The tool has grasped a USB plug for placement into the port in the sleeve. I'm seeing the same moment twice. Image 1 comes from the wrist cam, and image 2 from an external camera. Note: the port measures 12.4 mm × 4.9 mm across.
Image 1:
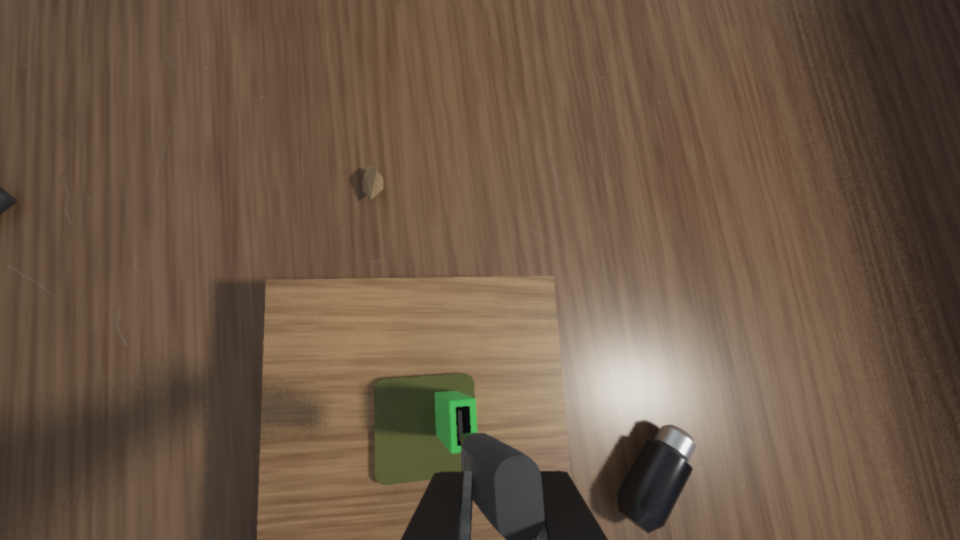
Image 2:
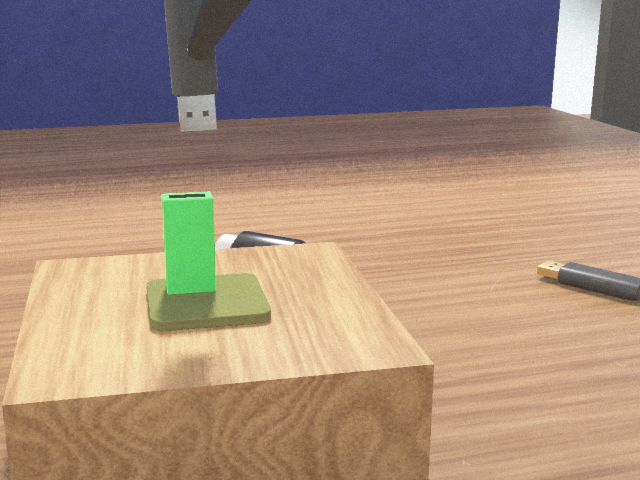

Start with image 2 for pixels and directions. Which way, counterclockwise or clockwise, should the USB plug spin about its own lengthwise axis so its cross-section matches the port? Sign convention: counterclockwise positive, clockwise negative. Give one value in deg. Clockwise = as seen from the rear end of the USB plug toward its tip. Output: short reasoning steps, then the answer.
Across its tip, its midline runs from (180, 131) to (216, 128)
Matched to the port, that would run from (180, 131) to (216, 128)
So it's rolled about 0°
So: 0
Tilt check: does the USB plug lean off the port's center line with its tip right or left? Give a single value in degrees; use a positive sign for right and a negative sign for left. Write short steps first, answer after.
Tip at (198, 130)
30 mm back along its center line: (190, 37)
If it were straight, that would be at (195, 37)
The difference has a component of 4.2 px left
At about 3.15 px/mm, that's 4.2 / 3.15 = 1.3 mm
Its rear end leans asin(1.3 / 30) = 2° that way, so its tip points right
So: +2
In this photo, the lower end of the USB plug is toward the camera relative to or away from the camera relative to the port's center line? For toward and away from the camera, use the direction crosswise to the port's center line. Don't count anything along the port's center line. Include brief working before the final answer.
Image 2: tip at (198, 130), port at (187, 195)
Image 1: tip at (469, 455), port at (463, 425)
Let g be the gap along the axis, d the offset away from image 2's camera, and s the offset to the right in image 2
s ≈ 4.5 mm
In image 2 it looks 21.6 mm out along the axis: 0.97 g + 0.25 d = 21.6
In image 1 it looks 5.9 mm out along the axis: 0.25 g + 0.79 d + 0.56 s = 5.9
Solving: g = 23.0 mm, d = -3.0 mm
So: Toward
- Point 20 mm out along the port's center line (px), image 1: (477, 436)
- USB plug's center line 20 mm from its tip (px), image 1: (486, 470)
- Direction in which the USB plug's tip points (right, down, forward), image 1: [-0.22, 0.23, 0.95]
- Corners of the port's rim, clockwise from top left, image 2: (168, 195), (204, 193), (206, 196), (169, 198)
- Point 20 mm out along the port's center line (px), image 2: (184, 137)
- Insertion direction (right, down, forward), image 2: [-0.01, 0.95, 0.30]
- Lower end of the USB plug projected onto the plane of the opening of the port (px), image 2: (200, 197)
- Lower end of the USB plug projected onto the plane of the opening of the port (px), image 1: (454, 440)
